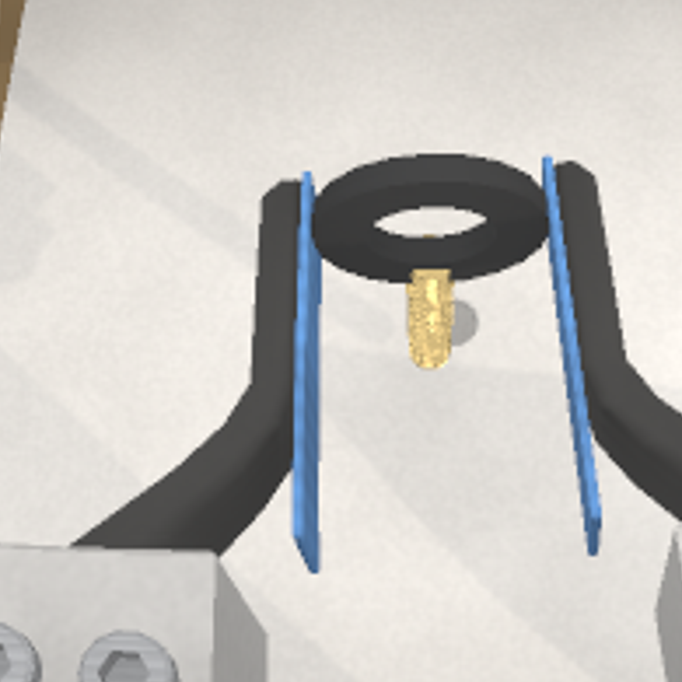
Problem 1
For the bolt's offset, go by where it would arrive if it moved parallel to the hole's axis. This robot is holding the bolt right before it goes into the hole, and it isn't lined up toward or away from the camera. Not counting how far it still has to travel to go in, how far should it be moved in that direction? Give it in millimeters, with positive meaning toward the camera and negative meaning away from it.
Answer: -4 mm
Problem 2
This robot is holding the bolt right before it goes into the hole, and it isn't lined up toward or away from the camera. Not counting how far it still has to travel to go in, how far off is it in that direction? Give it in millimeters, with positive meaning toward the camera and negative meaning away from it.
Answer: +4 mm
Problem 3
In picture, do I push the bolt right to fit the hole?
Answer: Yes
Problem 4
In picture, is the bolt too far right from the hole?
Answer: No
